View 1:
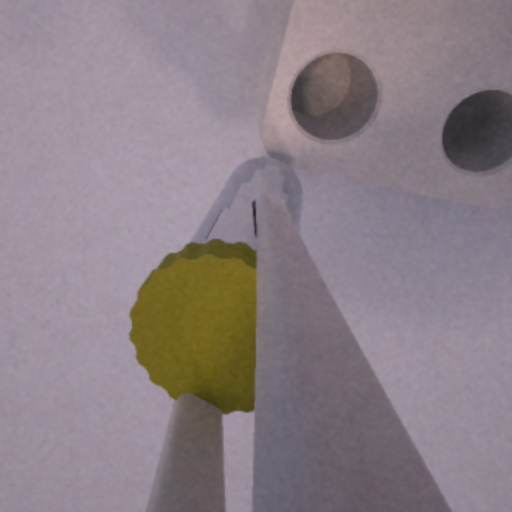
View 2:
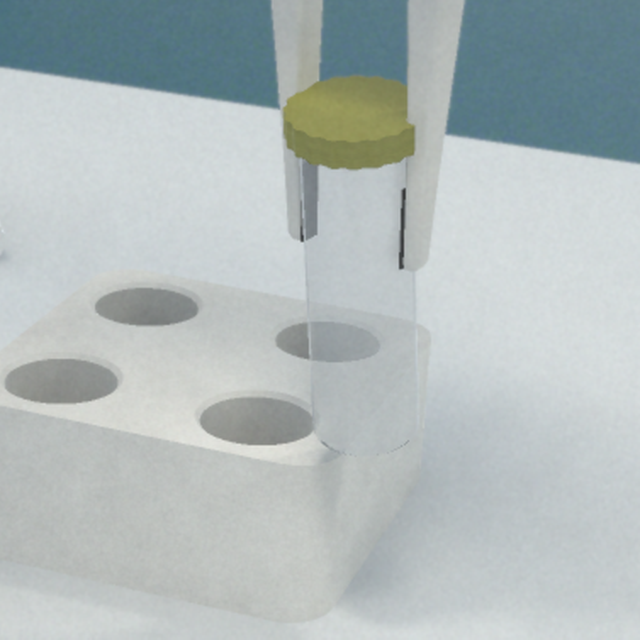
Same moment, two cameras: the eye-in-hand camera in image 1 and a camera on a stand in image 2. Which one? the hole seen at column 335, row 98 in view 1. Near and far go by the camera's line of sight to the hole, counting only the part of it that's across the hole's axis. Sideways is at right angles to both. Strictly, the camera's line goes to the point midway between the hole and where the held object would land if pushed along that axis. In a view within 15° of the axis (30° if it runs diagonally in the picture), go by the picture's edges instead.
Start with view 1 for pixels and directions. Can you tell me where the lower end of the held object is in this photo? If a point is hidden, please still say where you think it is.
(264, 193)
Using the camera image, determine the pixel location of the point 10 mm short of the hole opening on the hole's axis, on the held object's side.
(341, 104)
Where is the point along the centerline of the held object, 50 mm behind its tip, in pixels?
(245, 251)
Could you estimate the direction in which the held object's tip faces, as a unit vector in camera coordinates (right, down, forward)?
[0.16, -0.30, 0.94]
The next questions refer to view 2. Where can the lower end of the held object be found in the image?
(366, 427)
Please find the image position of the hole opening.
(257, 416)
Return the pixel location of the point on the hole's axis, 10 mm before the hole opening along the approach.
(259, 382)
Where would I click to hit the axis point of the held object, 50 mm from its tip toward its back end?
(360, 257)
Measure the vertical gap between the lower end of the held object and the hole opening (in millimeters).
12 mm
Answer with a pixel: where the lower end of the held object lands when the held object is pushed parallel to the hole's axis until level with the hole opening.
(362, 471)
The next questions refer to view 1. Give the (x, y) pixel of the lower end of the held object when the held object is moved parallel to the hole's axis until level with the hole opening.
(261, 181)
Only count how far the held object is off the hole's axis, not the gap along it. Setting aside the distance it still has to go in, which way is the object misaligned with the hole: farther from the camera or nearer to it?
Farther
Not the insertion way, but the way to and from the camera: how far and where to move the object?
14 mm closer to the camera
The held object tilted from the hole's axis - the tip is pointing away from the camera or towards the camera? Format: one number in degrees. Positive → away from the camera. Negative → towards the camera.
+9
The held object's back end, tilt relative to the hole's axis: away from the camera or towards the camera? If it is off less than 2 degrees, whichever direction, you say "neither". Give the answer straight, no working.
Towards
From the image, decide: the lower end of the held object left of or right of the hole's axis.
Left
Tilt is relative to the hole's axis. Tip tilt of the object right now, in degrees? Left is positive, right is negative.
-7°
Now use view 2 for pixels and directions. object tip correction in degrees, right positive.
-5
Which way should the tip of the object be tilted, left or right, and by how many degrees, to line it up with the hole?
Left, 5 degrees
